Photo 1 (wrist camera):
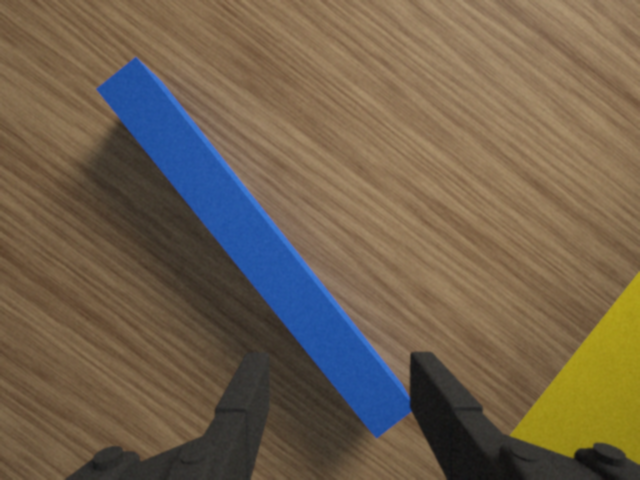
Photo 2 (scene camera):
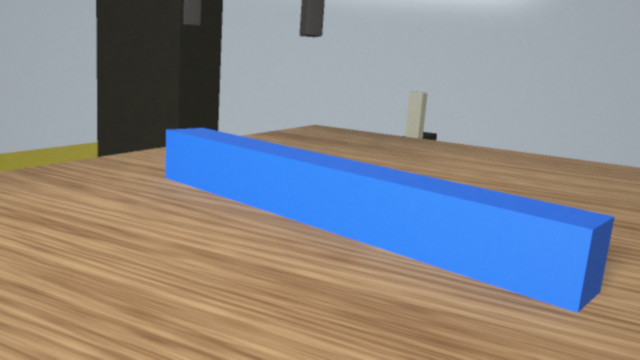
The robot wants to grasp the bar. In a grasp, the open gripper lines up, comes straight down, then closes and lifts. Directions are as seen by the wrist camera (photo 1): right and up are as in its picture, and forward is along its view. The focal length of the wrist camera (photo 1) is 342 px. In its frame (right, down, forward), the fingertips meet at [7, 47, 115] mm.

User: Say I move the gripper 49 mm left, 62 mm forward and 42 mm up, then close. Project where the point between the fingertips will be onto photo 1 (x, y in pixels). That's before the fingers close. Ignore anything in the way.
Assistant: [238, 249]

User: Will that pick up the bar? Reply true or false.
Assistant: false
